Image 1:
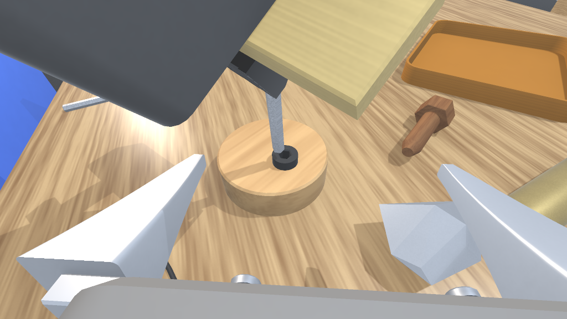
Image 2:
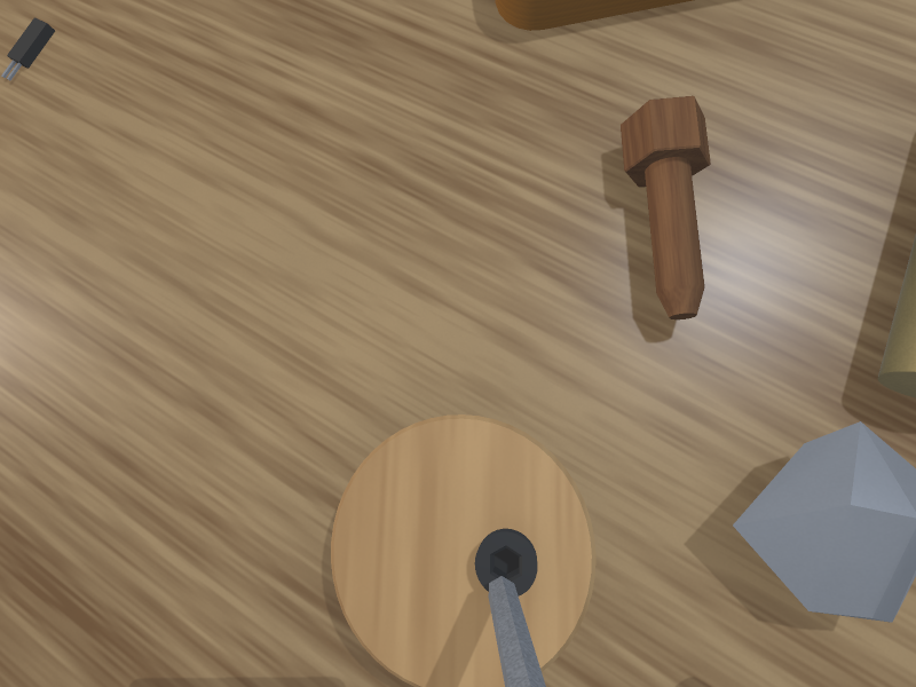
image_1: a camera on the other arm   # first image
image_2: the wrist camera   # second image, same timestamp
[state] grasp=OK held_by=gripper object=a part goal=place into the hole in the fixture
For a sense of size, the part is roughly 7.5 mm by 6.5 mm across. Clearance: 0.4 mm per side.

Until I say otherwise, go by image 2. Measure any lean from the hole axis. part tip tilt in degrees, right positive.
-9
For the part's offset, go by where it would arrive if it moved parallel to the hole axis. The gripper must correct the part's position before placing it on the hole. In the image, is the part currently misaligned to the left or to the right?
To the left
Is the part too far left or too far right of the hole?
left
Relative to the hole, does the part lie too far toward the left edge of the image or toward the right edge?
It lies too far toward the left edge.
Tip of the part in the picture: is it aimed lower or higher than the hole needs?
higher
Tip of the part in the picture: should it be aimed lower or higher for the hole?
lower
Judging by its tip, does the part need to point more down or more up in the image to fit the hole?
down
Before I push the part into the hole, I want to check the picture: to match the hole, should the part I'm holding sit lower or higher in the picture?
higher
